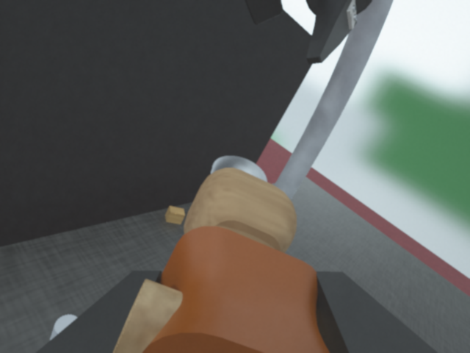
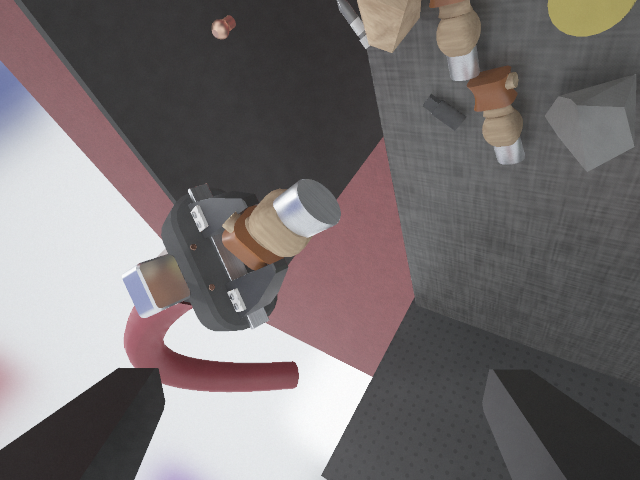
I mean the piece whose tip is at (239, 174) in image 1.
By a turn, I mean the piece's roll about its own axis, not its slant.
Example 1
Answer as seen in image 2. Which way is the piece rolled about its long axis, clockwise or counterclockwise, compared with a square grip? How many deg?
counterclockwise, 26°

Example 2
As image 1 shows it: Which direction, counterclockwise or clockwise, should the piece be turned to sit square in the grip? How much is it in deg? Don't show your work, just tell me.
counterclockwise, 26°

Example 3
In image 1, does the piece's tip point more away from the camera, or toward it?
away
